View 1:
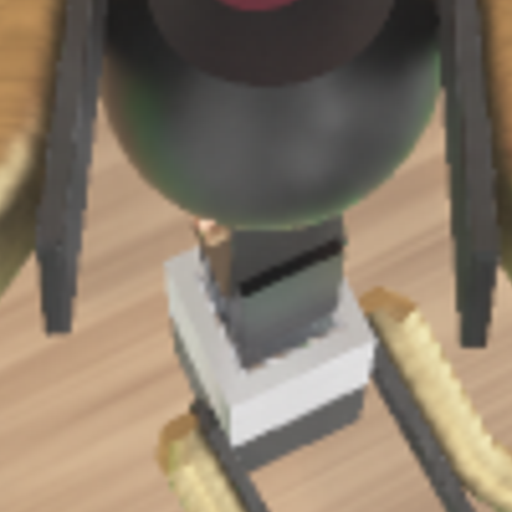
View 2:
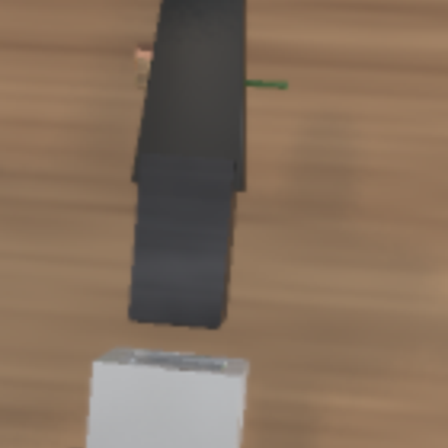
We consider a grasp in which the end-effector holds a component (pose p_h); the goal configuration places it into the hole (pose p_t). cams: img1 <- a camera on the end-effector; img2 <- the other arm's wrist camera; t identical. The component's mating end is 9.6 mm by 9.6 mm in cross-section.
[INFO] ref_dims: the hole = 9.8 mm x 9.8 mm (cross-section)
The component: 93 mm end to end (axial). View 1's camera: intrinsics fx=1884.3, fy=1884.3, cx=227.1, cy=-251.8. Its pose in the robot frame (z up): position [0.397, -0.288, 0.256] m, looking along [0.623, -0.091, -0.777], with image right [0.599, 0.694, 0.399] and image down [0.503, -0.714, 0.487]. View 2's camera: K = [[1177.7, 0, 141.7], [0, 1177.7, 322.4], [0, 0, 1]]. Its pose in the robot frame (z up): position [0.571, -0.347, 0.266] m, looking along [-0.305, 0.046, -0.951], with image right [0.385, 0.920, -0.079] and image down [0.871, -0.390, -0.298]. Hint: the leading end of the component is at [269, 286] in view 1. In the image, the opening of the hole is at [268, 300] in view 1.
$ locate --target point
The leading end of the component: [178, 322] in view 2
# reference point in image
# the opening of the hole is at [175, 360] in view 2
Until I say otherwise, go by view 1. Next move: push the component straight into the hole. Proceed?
Yes. It's lined up and straight, so push it straight in.
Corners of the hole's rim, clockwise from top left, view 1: [200, 275], [292, 232], [338, 325], [243, 370]
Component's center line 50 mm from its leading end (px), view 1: [271, 70]
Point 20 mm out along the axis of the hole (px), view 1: [270, 229]
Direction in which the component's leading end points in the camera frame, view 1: [0.01, 0.54, 0.84]
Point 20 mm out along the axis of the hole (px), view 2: [191, 173]
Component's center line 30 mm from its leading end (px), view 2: [201, 37]
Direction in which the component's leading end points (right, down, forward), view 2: [-0.08, 0.99, 0.09]
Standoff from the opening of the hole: 4.2 mm
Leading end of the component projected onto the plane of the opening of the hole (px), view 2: [175, 360]
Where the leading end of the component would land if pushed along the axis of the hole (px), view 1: [268, 300]
